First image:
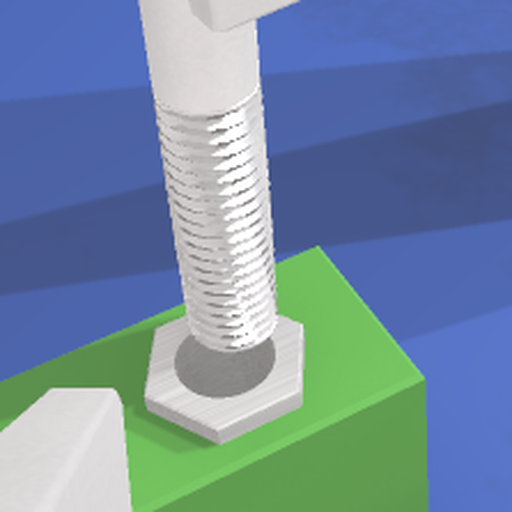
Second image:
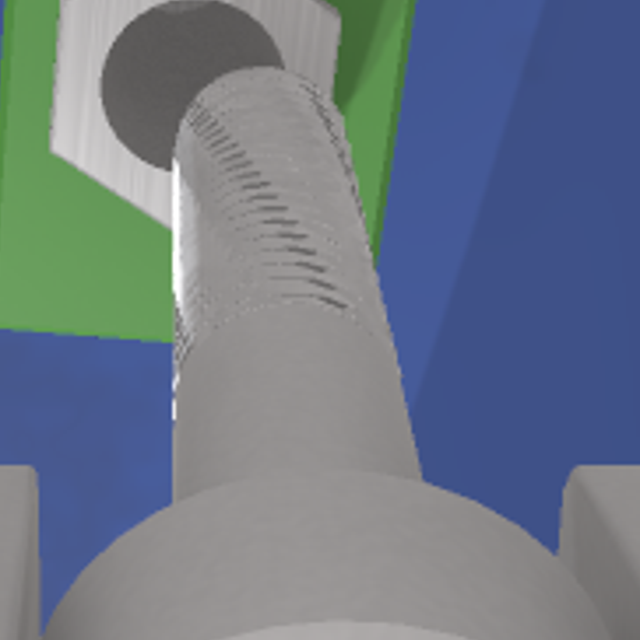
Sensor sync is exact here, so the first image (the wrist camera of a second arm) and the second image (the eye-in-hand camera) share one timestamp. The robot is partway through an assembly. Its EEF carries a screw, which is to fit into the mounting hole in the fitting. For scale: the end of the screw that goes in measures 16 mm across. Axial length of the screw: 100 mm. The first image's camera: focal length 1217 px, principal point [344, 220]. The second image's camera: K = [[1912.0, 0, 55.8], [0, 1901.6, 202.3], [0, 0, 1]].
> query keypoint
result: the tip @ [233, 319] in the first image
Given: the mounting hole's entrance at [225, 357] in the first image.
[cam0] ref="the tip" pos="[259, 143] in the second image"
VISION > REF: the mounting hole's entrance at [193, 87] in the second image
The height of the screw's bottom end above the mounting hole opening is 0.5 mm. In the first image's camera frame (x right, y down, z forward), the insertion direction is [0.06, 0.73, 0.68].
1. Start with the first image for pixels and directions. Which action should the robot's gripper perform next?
Tilt the screw's back end 2° to the left, pivoting on its tip. Move the screw 3 mm to the left and 8 mm toward the viewer. Then push it straight in.
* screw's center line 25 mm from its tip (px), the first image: [221, 214]
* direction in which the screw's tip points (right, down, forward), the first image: [0.01, 0.73, 0.69]
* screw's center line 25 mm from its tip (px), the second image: [271, 251]
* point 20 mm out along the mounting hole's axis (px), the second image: [202, 157]
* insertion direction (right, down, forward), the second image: [0.03, -0.35, 0.94]
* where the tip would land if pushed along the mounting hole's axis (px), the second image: [259, 142]
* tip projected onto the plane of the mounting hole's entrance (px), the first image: [233, 321]
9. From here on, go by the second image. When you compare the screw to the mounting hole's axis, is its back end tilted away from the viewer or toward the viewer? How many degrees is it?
1° away
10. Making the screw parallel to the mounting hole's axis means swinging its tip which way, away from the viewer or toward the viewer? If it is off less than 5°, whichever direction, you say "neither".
neither
